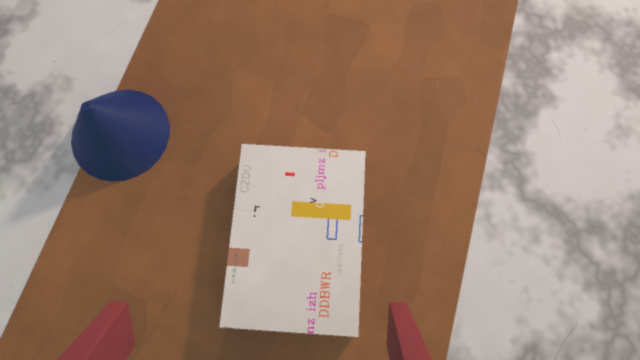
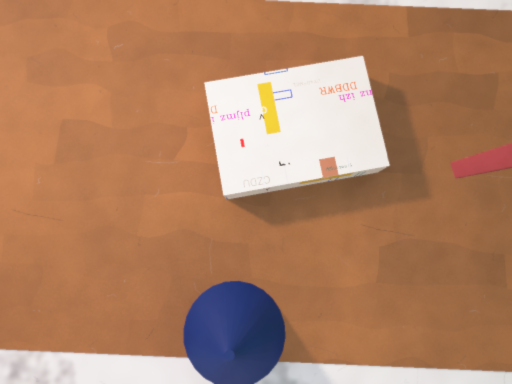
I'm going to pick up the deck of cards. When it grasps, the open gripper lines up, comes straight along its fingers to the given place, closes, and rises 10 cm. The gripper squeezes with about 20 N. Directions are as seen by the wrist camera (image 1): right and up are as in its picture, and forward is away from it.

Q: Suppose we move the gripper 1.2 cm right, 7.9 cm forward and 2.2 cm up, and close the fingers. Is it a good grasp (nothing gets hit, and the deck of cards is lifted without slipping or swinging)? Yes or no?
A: Yes

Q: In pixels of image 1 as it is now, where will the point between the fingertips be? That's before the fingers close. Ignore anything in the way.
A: (308, 223)

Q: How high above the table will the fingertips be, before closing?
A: 0.9 cm
